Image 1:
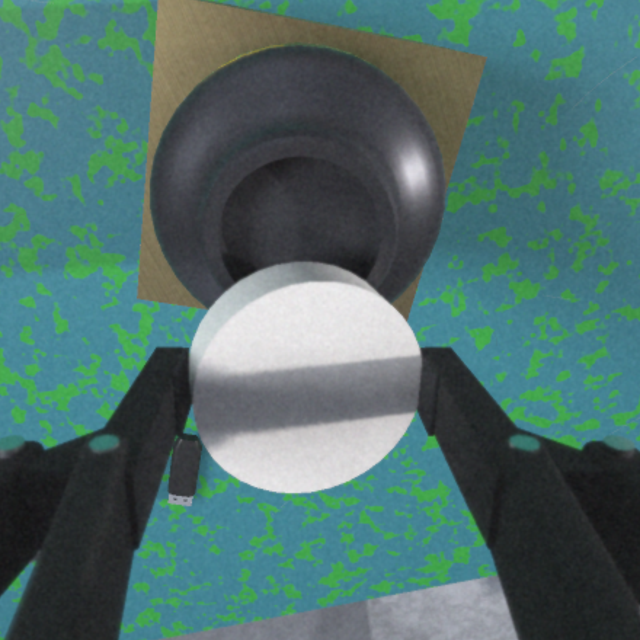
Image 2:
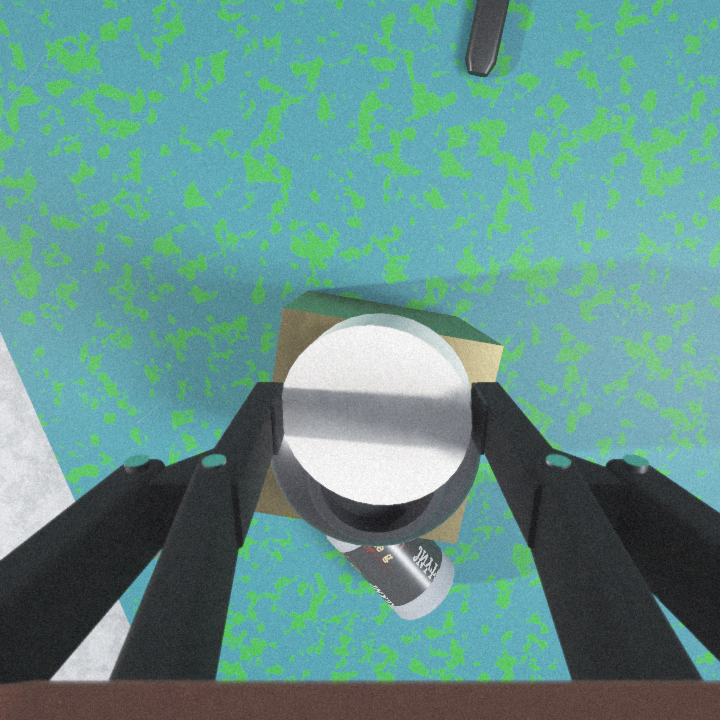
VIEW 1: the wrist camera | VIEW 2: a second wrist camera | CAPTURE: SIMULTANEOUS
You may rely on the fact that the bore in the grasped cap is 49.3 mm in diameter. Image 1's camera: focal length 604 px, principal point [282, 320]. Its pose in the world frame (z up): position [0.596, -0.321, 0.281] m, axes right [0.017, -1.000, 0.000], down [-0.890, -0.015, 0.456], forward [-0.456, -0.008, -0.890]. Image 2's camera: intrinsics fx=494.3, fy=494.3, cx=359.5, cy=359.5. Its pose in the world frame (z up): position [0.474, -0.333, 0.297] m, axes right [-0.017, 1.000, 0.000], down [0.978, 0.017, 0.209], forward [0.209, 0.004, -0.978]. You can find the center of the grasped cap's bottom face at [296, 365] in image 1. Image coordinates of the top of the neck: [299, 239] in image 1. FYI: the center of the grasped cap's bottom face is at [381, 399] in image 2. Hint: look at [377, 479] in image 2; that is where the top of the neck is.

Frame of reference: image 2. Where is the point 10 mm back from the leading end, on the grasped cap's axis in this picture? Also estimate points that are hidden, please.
[376, 412]
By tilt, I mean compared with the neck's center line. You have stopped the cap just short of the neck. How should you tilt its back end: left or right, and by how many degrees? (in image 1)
Left, 12°
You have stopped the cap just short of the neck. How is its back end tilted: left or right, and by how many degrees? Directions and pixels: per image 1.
Right, 12°
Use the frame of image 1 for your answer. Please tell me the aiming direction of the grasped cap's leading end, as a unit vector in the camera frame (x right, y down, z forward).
[-0.20, -0.36, 0.91]
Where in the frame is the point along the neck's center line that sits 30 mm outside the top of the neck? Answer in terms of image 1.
[303, 291]
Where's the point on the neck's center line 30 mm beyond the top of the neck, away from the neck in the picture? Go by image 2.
[381, 528]
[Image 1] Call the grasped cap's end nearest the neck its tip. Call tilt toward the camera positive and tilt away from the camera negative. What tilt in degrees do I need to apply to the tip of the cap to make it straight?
+5°
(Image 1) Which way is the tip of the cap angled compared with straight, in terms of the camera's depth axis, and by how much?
Away from the camera, 5°
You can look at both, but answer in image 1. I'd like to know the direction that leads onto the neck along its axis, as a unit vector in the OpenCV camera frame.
[0.00, -0.46, 0.89]
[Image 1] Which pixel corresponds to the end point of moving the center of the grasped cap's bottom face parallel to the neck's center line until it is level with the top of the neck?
[295, 349]
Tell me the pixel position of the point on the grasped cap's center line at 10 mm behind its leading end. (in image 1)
[306, 383]
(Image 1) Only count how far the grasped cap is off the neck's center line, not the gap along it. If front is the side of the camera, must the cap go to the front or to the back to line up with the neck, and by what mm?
To the front, 30 mm.
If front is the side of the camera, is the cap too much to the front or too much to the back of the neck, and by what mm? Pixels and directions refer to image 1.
Too much to the back, 30 mm.
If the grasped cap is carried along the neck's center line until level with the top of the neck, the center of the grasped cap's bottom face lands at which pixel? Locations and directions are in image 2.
[380, 392]
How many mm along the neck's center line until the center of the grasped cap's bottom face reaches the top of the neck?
8 mm
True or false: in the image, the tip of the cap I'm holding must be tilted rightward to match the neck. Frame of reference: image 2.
False
